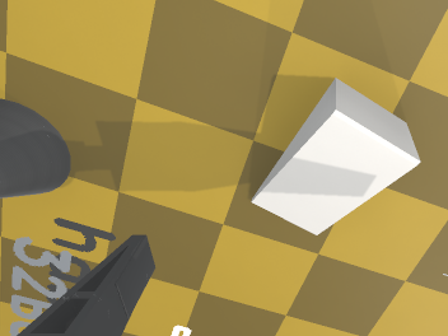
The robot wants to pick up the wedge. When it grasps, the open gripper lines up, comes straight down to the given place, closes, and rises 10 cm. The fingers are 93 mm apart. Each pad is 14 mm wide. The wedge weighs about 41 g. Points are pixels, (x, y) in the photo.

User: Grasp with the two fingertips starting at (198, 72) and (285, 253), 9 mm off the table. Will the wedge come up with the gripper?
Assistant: No.
